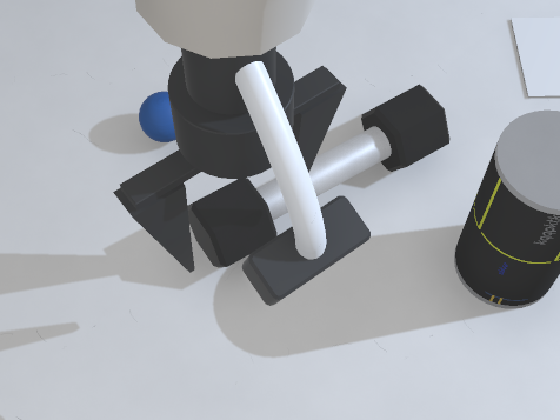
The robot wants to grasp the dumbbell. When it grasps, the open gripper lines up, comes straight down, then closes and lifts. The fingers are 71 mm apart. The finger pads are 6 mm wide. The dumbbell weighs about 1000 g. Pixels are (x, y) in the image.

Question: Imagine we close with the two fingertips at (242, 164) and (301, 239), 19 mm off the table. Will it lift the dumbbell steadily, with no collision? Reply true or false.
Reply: false
